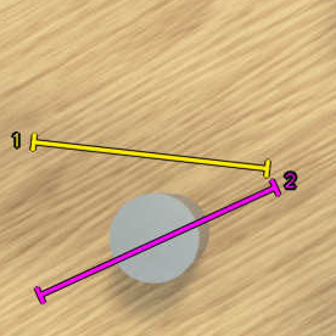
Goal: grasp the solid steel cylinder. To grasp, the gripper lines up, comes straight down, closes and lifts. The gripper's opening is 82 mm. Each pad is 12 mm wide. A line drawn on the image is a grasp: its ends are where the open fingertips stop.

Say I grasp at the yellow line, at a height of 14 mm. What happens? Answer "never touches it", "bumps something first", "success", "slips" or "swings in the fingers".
never touches it
